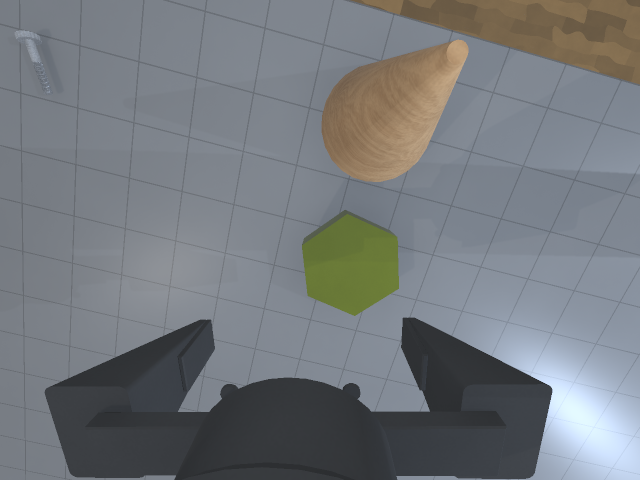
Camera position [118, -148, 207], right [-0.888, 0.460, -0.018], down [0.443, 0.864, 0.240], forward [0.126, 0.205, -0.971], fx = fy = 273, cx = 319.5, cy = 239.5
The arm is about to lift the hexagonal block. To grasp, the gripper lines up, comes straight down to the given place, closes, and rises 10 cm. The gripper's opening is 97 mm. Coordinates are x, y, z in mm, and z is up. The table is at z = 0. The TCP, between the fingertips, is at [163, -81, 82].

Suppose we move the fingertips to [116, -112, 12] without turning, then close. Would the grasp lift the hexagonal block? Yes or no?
No
